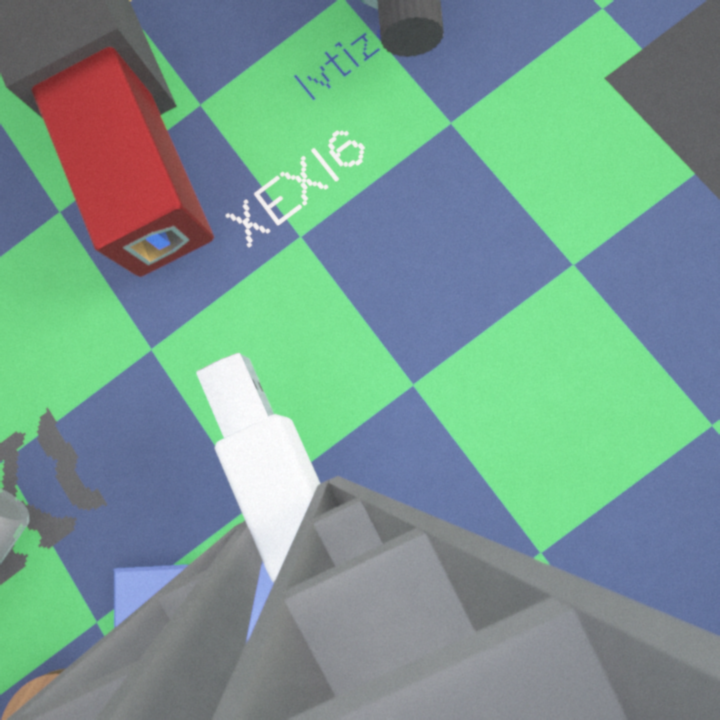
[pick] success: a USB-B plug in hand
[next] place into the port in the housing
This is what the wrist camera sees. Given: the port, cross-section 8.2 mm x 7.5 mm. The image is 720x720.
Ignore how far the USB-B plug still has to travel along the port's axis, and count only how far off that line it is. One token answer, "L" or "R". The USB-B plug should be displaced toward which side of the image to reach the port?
L

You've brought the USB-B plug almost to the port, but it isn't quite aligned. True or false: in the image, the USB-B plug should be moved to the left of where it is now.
True

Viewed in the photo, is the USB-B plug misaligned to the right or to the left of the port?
Right

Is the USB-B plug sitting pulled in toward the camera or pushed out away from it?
Pulled in toward the camera, 3 mm.

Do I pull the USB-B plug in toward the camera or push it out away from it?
Push it out away from the camera, 3 mm.

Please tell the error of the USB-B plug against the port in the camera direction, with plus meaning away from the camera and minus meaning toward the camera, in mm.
-3 mm
